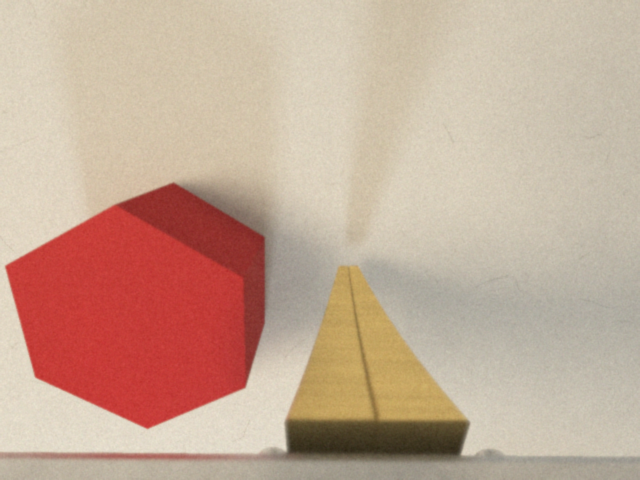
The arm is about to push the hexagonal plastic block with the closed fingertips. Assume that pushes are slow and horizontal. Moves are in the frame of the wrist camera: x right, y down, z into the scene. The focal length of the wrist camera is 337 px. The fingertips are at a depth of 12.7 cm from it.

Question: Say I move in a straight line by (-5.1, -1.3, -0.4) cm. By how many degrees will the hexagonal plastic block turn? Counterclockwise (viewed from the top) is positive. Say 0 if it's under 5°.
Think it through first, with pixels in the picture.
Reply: The push goes from (347, 281) to (209, 247).
In the picture, it goes mostly left.
The center of mass is at (161, 300). Projected to the push's height, it's at (170, 289).
The push's line passes above the center of mass.
Pushing left, above the center of mass, turns it counterclockwise.
Answer: 12

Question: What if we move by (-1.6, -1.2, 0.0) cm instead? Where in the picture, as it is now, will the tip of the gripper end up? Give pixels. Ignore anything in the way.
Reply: (305, 248)

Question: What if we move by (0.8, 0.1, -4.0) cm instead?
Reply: (390, 304)

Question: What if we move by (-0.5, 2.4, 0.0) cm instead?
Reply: (333, 344)

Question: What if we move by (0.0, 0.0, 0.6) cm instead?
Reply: (345, 279)

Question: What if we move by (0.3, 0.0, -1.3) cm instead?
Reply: (360, 286)
